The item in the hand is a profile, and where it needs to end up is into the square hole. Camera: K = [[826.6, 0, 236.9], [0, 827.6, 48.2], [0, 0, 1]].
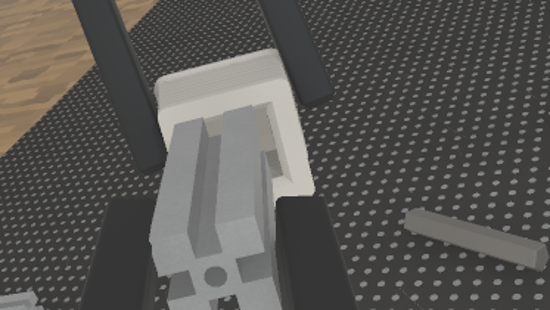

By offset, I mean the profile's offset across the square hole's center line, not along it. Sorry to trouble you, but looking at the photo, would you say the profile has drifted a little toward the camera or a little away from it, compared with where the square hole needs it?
toward
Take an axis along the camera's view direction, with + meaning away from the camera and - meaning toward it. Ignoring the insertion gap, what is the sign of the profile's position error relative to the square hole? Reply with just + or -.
-
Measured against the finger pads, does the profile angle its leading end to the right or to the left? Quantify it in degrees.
2° right
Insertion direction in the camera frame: [-0.07, -0.29, 0.95]
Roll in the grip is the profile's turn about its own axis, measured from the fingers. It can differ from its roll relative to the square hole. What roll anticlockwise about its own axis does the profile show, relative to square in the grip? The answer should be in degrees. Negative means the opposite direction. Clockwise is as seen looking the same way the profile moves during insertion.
15
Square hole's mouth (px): (237, 154)
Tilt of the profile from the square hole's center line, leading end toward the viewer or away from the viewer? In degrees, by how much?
2° away
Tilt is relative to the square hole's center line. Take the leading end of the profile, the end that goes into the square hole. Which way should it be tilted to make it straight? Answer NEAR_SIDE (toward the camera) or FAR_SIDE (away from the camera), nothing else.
NEAR_SIDE
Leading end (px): (223, 150)
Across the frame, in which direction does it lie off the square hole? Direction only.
left
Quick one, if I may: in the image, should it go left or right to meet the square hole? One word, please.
right
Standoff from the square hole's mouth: 12 mm
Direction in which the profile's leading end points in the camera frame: [0.01, -0.26, 0.96]
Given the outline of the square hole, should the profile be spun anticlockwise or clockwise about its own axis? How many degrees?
1° clockwise
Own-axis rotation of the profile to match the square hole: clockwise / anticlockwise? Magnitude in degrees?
1° clockwise
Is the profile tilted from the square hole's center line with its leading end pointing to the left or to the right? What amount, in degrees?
4° right
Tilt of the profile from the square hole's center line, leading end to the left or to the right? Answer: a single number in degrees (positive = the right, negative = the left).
4
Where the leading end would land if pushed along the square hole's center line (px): (221, 132)
